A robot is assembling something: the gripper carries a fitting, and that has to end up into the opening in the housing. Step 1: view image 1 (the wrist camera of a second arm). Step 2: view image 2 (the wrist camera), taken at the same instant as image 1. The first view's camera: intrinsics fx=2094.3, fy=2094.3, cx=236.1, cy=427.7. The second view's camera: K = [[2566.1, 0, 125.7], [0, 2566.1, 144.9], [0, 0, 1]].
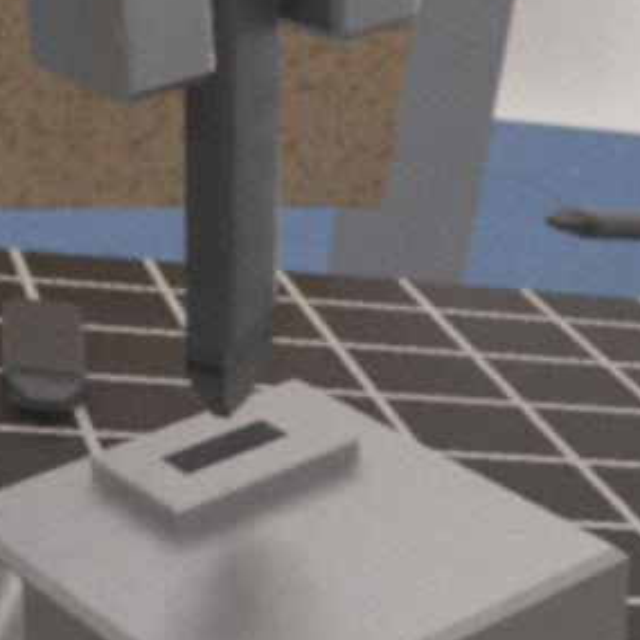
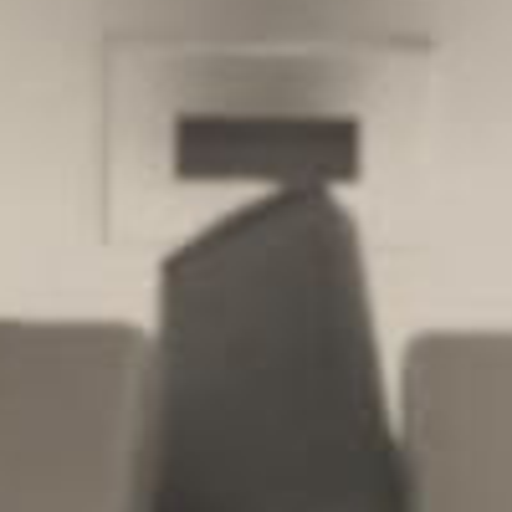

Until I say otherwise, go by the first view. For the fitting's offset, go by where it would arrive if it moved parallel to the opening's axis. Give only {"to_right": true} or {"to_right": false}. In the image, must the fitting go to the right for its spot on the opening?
{"to_right": false}
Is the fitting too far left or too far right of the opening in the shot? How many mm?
Right, 1 mm
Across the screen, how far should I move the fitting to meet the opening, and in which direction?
1 mm to the left
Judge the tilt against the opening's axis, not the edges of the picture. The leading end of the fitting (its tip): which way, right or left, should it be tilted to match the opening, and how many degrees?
Right, 2°
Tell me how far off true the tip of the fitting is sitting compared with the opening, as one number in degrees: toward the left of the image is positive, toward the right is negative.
2°
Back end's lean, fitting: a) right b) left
a
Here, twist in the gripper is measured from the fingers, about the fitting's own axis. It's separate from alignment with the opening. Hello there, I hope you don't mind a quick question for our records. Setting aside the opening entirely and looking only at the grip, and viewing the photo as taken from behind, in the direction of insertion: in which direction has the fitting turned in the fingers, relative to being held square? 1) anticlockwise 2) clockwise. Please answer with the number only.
1
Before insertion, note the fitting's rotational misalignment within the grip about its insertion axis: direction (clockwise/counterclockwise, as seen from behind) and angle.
Counterclockwise, 29°
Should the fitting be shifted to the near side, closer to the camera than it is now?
No
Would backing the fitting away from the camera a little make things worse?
No
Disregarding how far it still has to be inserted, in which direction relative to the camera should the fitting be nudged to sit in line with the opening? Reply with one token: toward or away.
away
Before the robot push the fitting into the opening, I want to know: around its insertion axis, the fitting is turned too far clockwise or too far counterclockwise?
Too far counterclockwise
